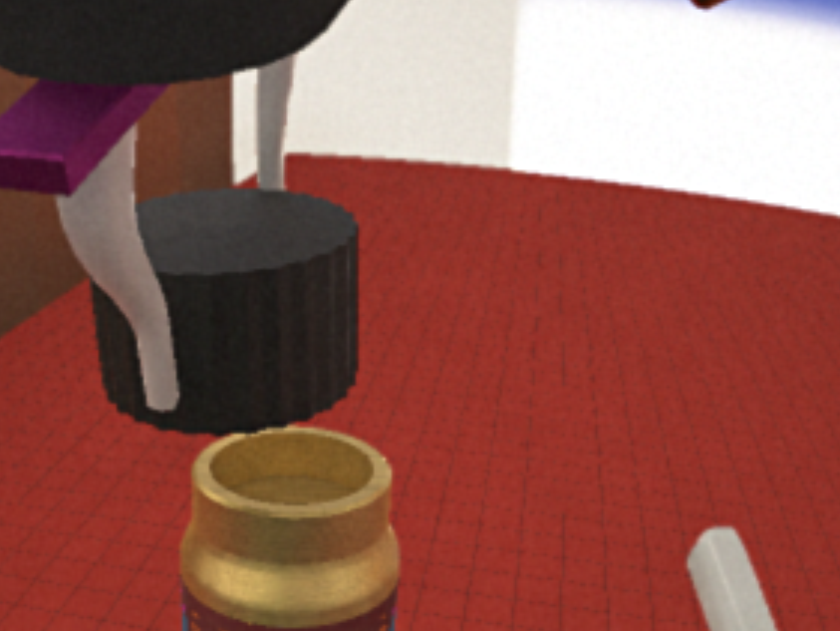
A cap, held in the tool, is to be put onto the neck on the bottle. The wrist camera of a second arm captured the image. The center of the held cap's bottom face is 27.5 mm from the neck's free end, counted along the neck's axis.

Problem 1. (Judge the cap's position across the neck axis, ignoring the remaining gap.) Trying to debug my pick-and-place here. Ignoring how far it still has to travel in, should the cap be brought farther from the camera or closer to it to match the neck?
Farther
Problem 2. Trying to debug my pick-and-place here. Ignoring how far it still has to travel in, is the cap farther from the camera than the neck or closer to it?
Closer
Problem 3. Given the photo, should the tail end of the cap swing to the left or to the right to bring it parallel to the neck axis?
Right
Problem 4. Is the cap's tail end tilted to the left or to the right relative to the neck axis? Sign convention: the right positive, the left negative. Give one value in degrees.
-2
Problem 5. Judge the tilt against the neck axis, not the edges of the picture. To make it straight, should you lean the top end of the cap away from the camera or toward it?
away
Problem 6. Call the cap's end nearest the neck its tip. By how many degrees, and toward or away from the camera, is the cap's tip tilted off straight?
6 degrees, away from the camera.
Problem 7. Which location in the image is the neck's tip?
(291, 465)
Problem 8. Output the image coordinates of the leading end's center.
(229, 372)
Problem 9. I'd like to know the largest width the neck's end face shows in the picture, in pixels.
192 px
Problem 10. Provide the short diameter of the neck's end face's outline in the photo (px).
85 px
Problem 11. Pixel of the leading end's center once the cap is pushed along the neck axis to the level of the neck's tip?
(231, 490)
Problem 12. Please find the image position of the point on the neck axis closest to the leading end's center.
(293, 352)
